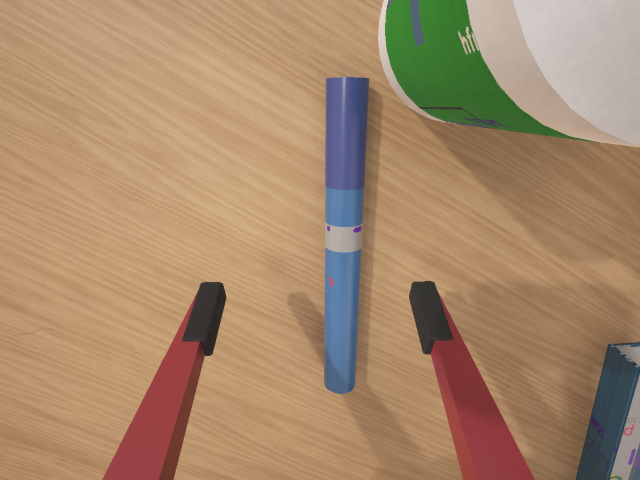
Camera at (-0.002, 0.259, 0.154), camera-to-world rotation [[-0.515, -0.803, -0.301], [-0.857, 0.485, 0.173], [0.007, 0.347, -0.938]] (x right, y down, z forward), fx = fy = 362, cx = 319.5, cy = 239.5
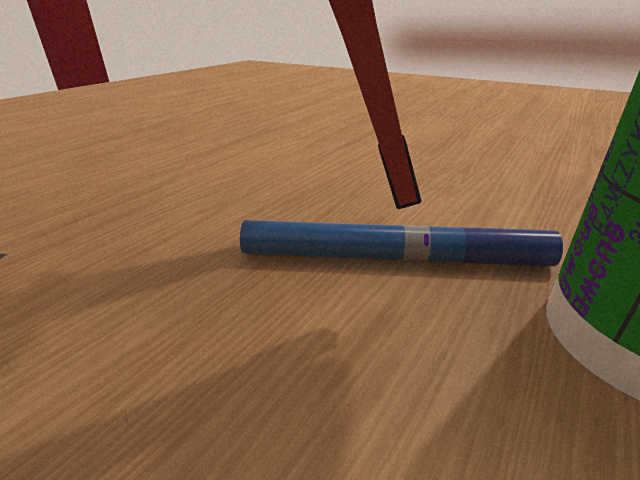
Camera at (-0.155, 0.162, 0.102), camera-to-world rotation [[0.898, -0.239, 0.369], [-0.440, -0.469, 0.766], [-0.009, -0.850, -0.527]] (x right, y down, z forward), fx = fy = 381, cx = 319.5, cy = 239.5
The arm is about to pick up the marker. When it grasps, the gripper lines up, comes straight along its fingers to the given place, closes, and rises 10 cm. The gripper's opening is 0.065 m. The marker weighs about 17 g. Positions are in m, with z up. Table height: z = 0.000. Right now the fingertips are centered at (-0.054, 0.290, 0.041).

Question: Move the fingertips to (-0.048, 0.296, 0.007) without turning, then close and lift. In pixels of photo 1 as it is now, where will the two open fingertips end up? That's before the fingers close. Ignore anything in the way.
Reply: (225, 249) and (373, 248)

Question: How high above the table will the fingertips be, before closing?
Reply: 0.007 m

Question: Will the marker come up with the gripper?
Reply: Yes.

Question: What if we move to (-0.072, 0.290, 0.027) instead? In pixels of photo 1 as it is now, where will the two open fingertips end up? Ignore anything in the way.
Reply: (259, 307) and (421, 306)

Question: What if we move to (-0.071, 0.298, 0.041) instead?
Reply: (234, 335) and (410, 334)

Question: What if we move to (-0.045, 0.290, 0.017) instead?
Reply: (225, 243) and (385, 243)
